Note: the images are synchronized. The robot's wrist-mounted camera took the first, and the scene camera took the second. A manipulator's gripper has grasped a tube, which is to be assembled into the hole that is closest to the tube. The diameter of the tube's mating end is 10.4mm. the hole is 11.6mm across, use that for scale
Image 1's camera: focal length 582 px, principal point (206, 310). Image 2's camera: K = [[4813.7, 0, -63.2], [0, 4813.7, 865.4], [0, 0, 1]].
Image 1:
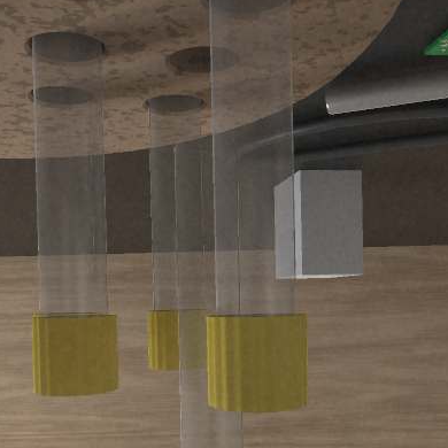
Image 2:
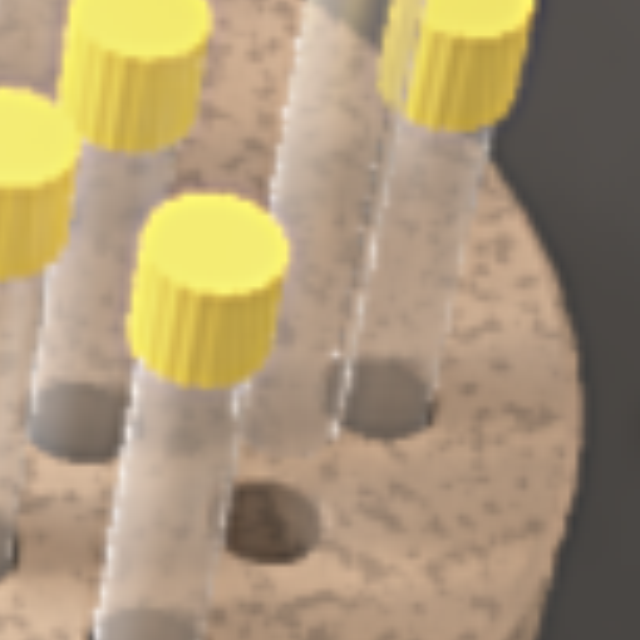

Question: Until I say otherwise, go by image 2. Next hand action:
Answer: It's lined up and straight, so push it straight in.
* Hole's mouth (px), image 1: (203, 63)
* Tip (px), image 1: (205, 142)
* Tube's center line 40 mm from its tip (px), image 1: (211, 384)
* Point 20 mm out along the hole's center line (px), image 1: (206, 185)
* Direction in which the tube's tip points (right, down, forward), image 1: [-0.02, -1.00, -0.02]
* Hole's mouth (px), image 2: (266, 518)
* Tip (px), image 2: (284, 424)
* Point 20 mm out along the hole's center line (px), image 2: (294, 372)
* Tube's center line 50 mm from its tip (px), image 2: (362, 22)
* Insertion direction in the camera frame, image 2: [-0.08, 0.64, 0.77]
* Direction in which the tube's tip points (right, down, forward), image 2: [-0.08, 0.64, 0.76]
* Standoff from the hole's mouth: 1.29 cm
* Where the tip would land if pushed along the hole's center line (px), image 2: (266, 517)
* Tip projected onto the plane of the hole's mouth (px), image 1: (203, 62)
